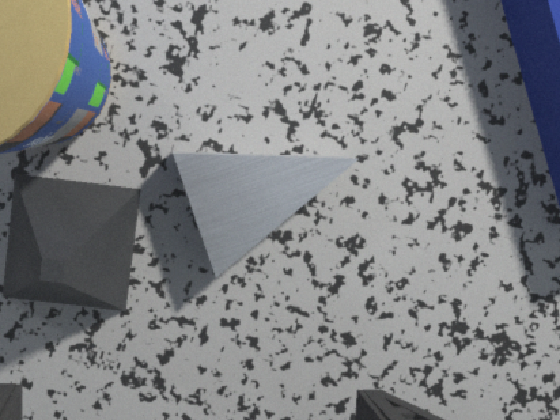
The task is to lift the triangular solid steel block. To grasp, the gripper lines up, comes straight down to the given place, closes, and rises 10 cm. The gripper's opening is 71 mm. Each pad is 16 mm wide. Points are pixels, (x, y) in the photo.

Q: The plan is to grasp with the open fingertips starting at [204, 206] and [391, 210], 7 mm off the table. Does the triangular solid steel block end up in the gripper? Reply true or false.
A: false
